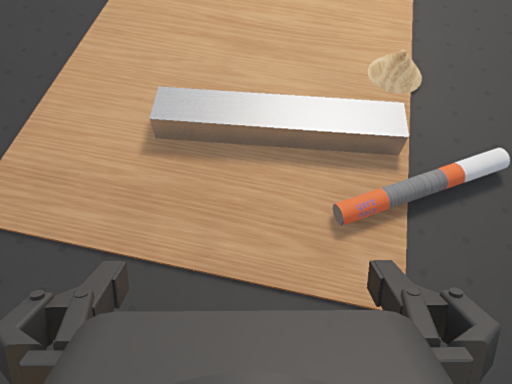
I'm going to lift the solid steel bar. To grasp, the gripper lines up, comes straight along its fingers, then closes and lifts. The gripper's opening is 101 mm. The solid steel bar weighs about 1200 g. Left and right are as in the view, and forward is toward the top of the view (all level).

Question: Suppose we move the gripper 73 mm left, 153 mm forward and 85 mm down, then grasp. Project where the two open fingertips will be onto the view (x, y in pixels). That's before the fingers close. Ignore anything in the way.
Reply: (94, 127) and (222, 127)

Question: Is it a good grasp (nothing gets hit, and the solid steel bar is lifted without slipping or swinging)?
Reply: No.

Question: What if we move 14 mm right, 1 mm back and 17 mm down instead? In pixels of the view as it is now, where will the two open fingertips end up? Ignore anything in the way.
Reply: (167, 291) and (390, 290)

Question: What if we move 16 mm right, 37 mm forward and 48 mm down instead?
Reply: (187, 243) and (365, 242)
